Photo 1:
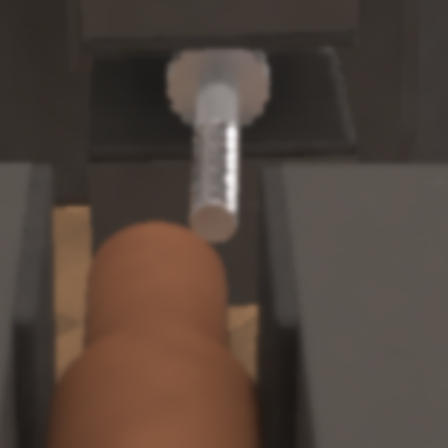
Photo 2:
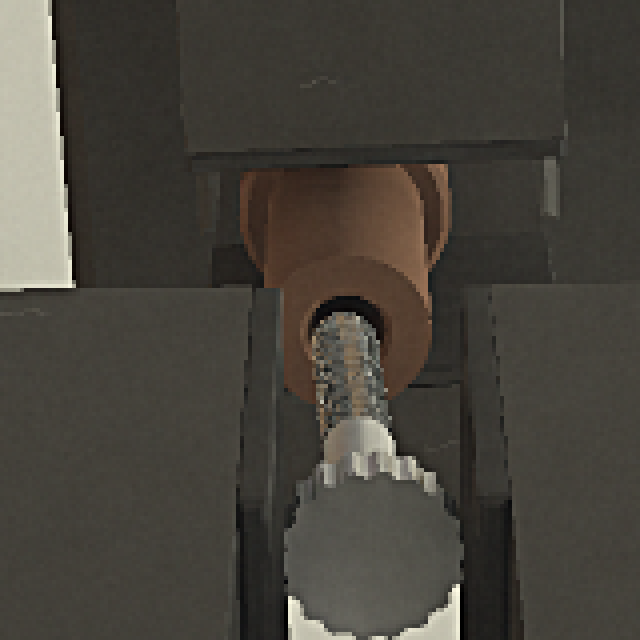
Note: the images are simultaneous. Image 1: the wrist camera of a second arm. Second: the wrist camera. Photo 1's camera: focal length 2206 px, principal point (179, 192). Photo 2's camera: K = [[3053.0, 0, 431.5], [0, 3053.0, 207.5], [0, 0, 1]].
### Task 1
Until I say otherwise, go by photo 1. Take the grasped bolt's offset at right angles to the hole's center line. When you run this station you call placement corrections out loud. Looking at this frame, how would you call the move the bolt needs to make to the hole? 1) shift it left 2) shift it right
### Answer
1
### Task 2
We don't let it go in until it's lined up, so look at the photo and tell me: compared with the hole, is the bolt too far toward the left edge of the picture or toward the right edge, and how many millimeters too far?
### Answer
Toward the right edge, 3.5 mm
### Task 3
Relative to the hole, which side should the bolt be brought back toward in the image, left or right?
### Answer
Left
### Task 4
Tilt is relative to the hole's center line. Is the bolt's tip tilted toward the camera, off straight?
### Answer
No.
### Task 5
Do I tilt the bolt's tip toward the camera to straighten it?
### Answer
Yes.
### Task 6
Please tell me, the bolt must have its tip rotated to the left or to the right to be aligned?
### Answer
To the right.
